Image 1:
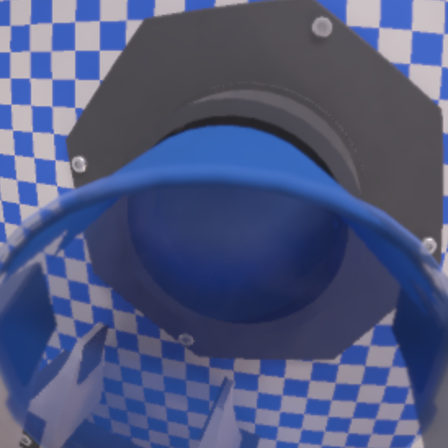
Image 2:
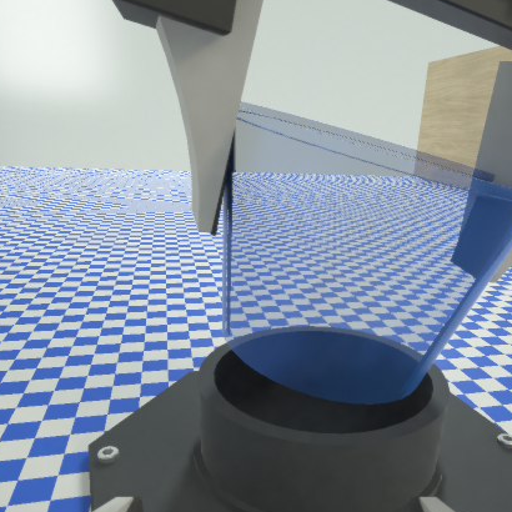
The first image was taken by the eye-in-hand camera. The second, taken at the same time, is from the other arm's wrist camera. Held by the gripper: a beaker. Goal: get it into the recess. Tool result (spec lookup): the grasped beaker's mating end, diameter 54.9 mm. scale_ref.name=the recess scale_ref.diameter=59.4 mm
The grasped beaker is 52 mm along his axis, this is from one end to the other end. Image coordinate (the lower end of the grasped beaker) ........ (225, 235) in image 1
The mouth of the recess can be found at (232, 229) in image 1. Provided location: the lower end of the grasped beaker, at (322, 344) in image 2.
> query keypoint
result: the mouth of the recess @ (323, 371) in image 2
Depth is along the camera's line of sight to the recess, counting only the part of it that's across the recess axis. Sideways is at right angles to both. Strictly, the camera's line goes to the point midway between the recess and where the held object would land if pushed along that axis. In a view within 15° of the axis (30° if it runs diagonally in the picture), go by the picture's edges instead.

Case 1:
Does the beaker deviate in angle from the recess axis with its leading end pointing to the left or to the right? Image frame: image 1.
Left
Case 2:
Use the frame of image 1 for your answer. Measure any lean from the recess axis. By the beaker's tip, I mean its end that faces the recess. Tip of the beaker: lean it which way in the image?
Right
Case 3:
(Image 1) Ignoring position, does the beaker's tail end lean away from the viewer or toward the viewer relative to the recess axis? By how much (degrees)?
Away, 0.6 degrees
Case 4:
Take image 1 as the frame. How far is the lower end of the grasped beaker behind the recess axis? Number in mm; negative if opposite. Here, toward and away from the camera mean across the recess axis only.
-1
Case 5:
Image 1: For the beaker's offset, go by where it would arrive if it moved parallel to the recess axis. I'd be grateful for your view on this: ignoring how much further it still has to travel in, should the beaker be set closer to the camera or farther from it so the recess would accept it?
farther
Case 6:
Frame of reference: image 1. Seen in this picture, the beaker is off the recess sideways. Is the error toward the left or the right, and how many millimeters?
Toward the left, 1 mm
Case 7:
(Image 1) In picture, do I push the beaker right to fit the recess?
Yes
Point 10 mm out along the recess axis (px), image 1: (223, 245)
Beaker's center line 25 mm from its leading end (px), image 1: (220, 299)
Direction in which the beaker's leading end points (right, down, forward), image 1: [0.00, -0.30, 0.95]
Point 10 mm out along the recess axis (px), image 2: (325, 338)
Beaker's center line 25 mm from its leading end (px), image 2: (349, 257)
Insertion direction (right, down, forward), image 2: [-0.04, 0.91, 0.41]
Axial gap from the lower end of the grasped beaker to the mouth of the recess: 8 mm
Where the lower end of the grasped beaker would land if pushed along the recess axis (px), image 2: (320, 369)
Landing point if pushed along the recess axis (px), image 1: (231, 223)
